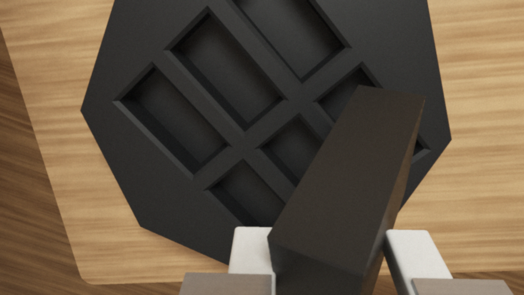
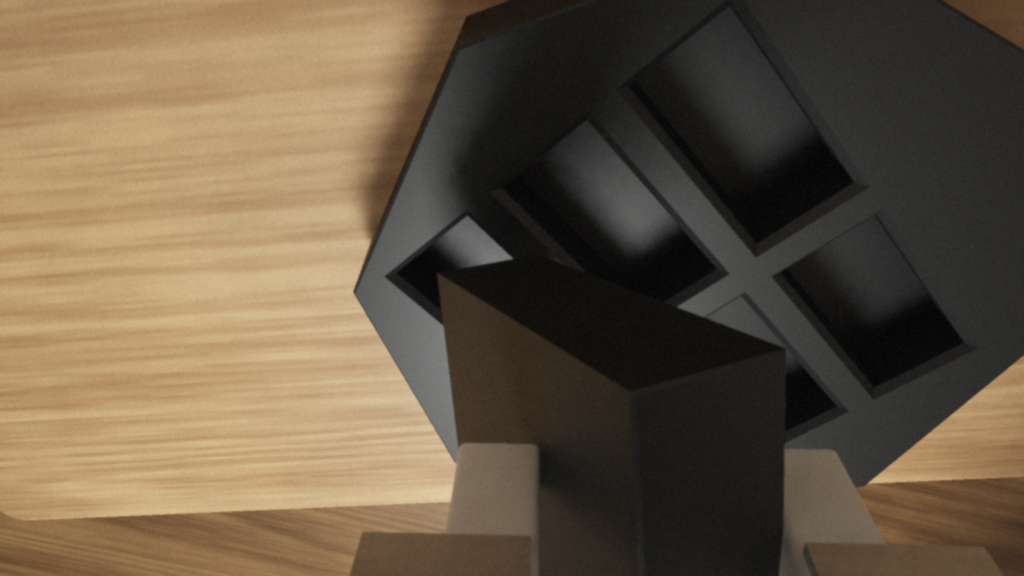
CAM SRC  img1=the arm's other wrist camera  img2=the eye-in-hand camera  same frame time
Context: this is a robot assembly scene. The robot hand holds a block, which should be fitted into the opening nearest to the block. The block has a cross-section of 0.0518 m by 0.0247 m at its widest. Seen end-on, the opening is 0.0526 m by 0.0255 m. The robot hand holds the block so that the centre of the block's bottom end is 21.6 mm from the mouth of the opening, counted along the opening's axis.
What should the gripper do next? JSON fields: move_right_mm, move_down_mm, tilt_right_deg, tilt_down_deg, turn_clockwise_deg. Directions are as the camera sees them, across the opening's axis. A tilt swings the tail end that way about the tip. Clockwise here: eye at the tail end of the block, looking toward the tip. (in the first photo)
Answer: {"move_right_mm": 0.1, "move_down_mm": -0.1, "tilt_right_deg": 25, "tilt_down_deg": -21, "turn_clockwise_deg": -41}
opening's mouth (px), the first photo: (372, 126)
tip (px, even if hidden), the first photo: (383, 141)
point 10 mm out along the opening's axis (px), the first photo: (377, 133)
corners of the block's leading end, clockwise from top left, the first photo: (360, 85), (424, 95), (403, 190), (353, 176)
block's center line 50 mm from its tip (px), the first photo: (345, 230)
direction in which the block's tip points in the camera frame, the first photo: [0.47, -0.61, 0.64]
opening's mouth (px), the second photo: (501, 313)
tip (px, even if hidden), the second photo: (498, 368)
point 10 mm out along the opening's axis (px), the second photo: (500, 337)
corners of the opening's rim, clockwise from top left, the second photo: (395, 277), (466, 219), (601, 346), (530, 391)
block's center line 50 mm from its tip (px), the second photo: (607, 456)
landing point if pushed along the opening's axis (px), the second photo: (501, 312)
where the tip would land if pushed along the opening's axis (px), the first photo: (372, 126)
